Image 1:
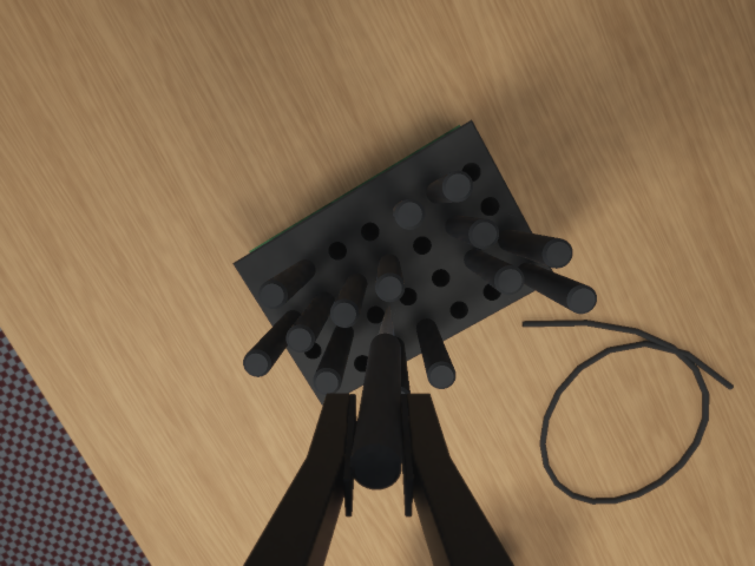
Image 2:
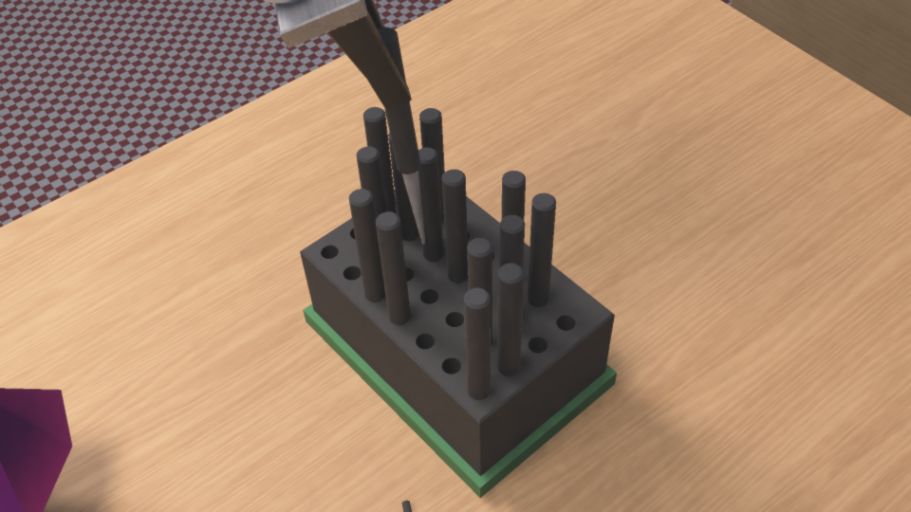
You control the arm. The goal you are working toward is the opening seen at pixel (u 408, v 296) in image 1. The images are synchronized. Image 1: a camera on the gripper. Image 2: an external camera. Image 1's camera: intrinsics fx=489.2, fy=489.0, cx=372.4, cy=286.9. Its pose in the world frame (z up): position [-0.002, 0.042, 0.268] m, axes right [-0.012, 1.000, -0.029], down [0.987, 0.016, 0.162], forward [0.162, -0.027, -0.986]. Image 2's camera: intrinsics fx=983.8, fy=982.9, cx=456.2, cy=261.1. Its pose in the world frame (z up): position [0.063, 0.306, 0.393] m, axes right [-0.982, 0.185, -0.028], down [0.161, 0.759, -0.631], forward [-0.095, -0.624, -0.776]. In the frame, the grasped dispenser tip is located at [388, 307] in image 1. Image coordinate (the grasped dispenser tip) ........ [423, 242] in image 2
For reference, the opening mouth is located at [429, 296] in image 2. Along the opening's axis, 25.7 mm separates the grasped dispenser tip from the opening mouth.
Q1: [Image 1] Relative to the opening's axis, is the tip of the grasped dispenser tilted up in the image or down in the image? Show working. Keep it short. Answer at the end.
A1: Tip at [388, 307]
50 mm back along its center line: [384, 353]
If it were straight, that would be at [389, 342]
The difference has a component of 11.5 px down in the image
At about 3.35 px/mm, that's 11.5 / 3.35 = 3.4 mm
Its rear end leans asin(3.4 / 50) = 4° that way, so its tip points up in the image
=> up
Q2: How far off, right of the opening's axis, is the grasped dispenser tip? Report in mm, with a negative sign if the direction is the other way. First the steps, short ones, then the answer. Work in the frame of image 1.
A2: Tip at [388, 307], opening at [408, 296]
Gap along the axis ≈ 25.7 mm
Pushed straight in, it lands at [388, 295]
Its miss has a component of 19.6 px left
Scale that way ≈ 2.27 px/mm
Offset = 19.6 / 2.27 = 8.6 mm
=> -8.6
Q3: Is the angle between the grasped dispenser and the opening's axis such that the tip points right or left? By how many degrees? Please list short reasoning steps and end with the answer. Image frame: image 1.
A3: Tip at [388, 307]
50 mm back along its center line: [384, 353]
If it were straight, that would be at [389, 342]
The difference has a component of 4.1 px left
At about 3.47 px/mm, that's 4.1 / 3.47 = 1.2 mm
Its rear end leans asin(1.2 / 50) = 1° that way, so its tip points right
=> 1° right
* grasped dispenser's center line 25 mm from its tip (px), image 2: [415, 201]
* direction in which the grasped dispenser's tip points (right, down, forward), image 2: [0.10, 0.64, 0.77]
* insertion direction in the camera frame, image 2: [0.03, 0.63, 0.78]
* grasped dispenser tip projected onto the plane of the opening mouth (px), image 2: [427, 281]
